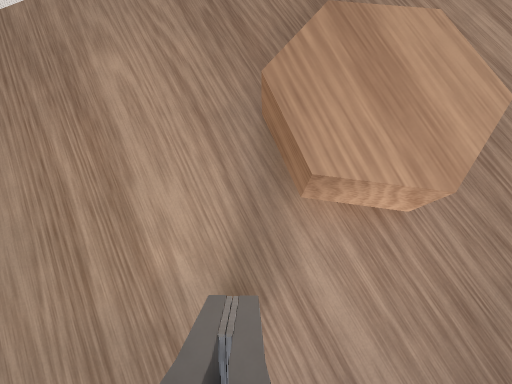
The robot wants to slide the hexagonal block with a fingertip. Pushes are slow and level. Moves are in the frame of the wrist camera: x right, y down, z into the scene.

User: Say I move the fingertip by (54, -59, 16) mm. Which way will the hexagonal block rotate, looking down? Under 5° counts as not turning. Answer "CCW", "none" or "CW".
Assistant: CCW

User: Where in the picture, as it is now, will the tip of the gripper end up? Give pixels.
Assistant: (375, 150)

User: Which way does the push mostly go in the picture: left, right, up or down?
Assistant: up
